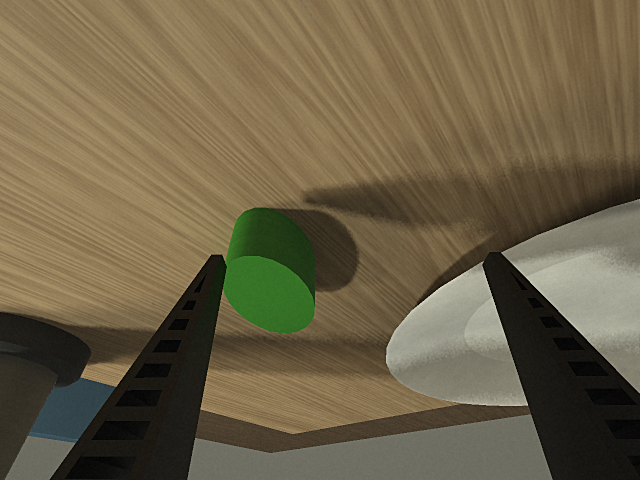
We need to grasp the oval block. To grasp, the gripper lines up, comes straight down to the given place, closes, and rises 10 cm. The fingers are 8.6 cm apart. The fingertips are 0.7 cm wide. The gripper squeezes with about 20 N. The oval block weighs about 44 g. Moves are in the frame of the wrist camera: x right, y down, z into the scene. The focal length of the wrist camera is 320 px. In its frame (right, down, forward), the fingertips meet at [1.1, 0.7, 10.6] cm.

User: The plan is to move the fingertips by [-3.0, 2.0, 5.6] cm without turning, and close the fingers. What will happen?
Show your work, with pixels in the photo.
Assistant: Open fingertips: [197, 292] and [368, 291]
Their height above the table: 1.2 cm
Way in: clear.
The fingers overlap it by 1.4 cm from their tips.
Width at the pads: 3.4 cm
Once gripped, the pads press on it about 10° from head-on.
Weight: about 44 g
Center of mass: [273, 276], 1.5 cm horizontally from the middle of where it's gripped
The pads can hold that.
Answer: It's held firmly, and lifts cleanly.

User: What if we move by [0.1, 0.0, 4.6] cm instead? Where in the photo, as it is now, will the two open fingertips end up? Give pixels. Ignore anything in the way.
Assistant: [256, 254] and [438, 252]

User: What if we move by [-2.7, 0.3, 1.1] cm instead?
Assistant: [160, 267] and [395, 265]

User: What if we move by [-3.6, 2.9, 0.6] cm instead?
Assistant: [126, 342] and [372, 341]

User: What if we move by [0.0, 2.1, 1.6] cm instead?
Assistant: [237, 313] and [463, 312]

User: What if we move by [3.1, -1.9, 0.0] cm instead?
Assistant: [318, 202] and [580, 199]

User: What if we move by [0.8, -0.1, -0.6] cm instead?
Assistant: [245, 259] and [521, 257]

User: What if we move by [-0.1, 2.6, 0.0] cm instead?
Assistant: [220, 338] and [481, 337]

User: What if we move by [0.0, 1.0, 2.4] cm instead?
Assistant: [242, 281] and [454, 279]
